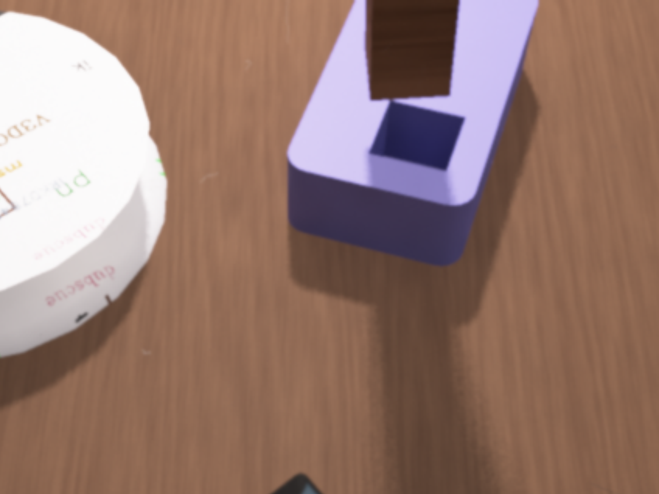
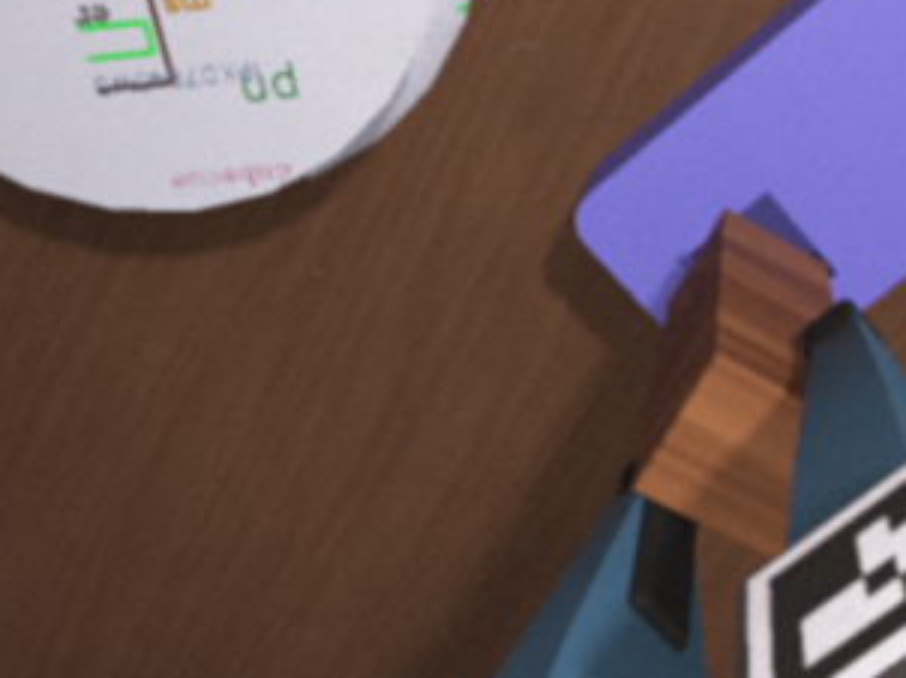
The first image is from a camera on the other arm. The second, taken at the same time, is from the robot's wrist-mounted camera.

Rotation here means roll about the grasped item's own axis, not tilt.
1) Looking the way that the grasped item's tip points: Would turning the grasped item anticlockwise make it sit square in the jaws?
No
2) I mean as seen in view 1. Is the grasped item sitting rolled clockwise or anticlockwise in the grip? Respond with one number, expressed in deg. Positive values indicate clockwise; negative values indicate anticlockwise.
-20
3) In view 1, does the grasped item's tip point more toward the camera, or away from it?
Away
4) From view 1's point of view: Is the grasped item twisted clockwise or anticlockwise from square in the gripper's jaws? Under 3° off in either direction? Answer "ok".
Anticlockwise
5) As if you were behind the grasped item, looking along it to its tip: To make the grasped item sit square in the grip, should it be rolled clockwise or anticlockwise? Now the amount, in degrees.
Clockwise, 20°
